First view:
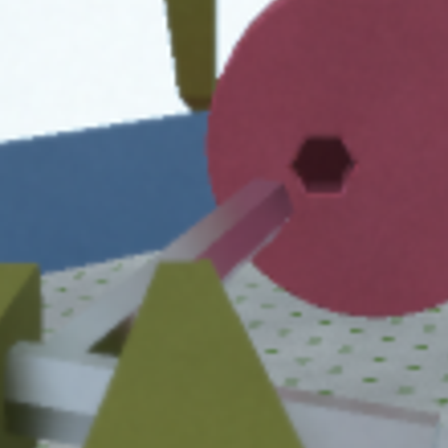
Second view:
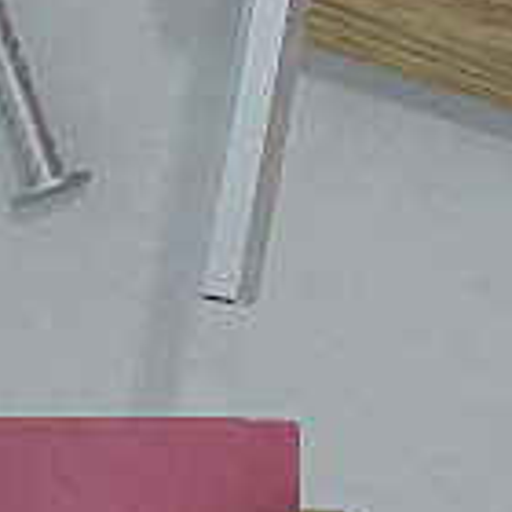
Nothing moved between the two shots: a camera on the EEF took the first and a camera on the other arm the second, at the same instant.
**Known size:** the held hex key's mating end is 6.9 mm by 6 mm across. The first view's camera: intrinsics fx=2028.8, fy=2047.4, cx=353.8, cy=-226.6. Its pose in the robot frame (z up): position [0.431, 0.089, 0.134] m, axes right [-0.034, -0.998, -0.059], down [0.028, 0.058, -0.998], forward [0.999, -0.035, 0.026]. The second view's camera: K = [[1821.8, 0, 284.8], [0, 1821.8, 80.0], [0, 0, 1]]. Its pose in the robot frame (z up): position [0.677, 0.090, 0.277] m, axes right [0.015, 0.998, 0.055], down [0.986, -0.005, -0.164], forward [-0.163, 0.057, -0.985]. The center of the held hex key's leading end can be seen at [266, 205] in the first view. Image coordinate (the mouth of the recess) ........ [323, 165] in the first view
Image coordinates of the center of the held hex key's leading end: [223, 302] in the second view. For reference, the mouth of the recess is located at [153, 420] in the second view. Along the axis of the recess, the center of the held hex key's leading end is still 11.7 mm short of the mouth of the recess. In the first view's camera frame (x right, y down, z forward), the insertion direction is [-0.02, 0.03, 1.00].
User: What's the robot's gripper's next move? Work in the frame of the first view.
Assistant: Tilt the held hex key's rear end 10° right, pivoting on its tip. Twist it 8° counterclockwise, as seen from its rear end. Move the held hex key 6.7 mm right and 2.8 mm up in the image. Then push it straight in.

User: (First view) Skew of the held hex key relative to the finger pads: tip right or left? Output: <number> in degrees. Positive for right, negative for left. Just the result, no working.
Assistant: 10
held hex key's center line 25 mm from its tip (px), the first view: [220, 246]
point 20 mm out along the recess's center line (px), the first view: [324, 193]
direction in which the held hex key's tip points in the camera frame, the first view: [0.15, 0.04, 0.99]
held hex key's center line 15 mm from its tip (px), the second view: [249, 157]
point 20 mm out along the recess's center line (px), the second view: [155, 217]
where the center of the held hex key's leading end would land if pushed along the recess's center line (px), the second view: [222, 419]
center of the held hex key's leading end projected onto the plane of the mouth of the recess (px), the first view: [269, 188]

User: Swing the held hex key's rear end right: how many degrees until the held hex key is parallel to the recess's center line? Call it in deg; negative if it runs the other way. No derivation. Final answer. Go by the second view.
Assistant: -10

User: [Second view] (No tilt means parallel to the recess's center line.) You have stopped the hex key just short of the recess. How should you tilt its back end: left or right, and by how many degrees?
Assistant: Left, 10°
